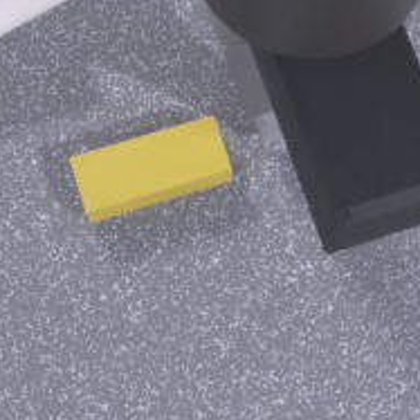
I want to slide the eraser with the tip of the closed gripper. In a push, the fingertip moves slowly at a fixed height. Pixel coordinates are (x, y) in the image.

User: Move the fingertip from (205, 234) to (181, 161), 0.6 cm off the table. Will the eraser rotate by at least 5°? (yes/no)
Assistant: yes
